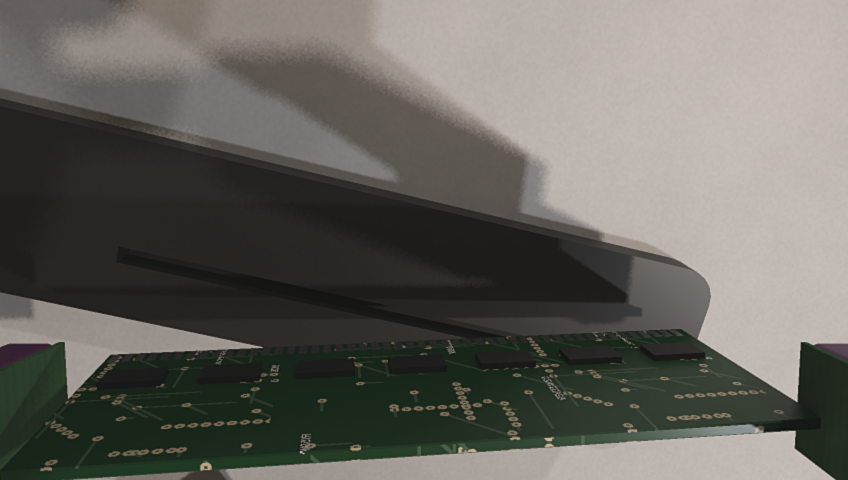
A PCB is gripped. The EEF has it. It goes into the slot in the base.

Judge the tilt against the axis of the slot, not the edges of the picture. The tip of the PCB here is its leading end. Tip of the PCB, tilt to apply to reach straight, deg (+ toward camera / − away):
3°
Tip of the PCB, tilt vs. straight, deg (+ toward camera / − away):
-3°
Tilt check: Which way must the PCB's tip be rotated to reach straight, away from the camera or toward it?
The tip must be rotated 3° toward the camera.
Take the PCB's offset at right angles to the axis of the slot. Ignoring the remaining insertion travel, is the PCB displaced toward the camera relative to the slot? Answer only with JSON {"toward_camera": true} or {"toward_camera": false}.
{"toward_camera": false}
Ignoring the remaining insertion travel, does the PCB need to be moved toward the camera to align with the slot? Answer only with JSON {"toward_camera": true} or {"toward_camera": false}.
{"toward_camera": true}
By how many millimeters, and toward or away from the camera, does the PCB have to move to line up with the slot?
1.4 mm toward the camera.
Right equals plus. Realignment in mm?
-4.9 mm
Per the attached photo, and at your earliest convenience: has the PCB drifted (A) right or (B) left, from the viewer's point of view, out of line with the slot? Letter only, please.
A
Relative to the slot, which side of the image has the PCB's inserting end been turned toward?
Left
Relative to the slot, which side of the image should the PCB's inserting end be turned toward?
Right
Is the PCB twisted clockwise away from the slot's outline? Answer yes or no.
No
